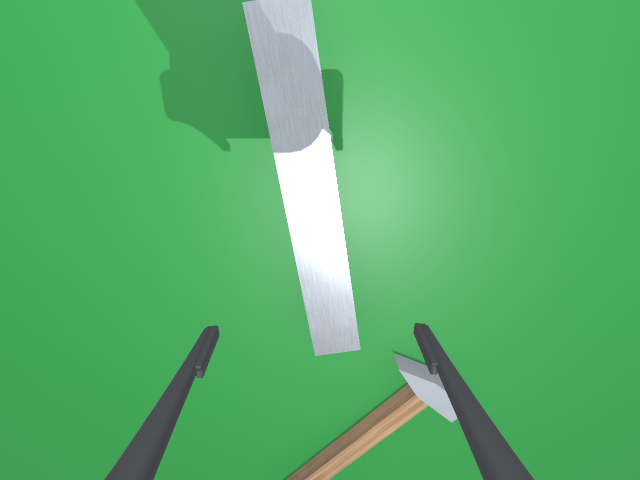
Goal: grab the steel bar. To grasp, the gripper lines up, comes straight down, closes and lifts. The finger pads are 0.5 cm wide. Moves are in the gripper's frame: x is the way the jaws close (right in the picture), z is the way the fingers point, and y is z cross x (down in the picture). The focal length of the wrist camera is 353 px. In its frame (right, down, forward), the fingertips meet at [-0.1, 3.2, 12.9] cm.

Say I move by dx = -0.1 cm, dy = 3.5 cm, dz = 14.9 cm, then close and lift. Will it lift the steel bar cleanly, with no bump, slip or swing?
No
